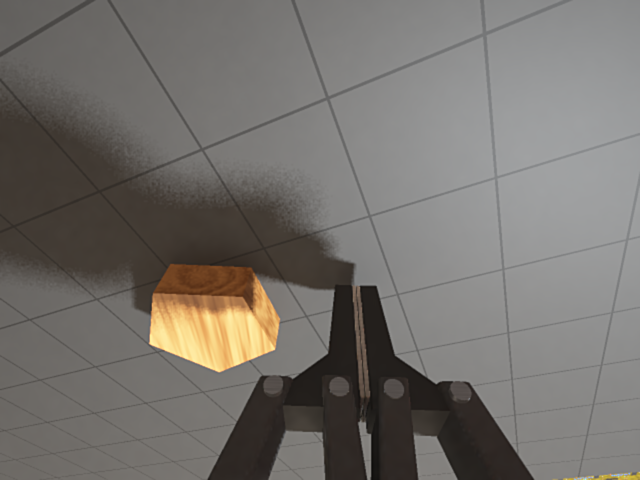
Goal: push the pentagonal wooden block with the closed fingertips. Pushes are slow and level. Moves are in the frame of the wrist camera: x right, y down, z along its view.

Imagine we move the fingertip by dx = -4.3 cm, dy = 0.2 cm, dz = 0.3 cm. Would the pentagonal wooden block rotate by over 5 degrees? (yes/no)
yes

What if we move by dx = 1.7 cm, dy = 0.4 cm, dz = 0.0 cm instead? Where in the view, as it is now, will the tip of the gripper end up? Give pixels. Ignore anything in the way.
[406, 311]

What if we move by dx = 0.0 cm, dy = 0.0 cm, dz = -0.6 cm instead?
[356, 301]
